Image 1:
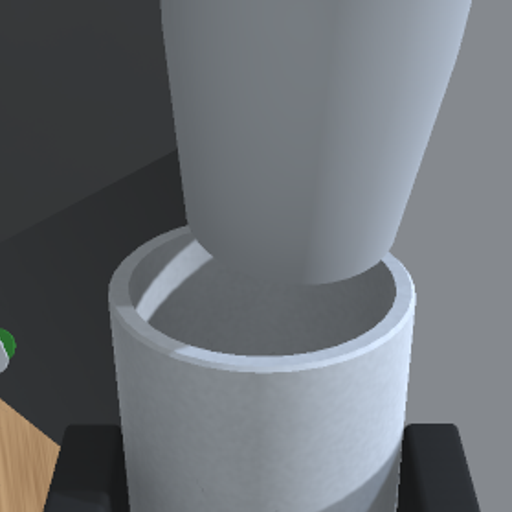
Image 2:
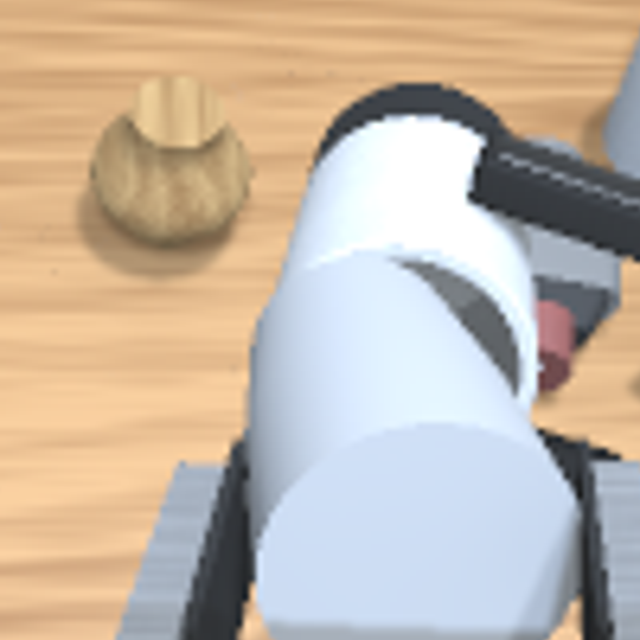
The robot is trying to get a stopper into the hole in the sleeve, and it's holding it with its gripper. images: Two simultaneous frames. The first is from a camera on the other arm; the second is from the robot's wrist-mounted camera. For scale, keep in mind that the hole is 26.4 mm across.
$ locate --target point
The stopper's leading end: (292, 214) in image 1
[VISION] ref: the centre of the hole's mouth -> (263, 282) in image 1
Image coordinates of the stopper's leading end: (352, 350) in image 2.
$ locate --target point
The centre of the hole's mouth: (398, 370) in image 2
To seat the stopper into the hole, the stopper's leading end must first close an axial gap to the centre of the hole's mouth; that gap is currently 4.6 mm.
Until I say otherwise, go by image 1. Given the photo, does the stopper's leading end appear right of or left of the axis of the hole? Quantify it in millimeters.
right, 2.8 mm
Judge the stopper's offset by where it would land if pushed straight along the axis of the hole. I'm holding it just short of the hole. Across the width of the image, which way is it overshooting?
To the right.
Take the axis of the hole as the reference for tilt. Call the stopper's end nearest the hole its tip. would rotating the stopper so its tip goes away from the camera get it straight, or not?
no
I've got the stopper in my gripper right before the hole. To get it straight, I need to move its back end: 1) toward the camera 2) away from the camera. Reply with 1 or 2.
2
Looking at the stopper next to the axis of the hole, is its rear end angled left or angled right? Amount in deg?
right, 4°
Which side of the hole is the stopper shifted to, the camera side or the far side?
The far side, 5.8 mm.
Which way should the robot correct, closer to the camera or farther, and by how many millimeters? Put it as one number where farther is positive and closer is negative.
-5.8 mm
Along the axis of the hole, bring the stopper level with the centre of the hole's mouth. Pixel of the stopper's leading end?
(291, 255)
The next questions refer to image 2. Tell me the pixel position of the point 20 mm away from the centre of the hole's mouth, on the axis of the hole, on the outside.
(389, 464)
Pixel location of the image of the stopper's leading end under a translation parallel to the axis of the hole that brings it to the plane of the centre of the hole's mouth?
(355, 331)
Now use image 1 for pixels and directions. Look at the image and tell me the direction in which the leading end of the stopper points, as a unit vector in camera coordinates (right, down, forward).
[-0.12, 0.65, 0.75]
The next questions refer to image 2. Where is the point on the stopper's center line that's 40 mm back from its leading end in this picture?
(420, 561)
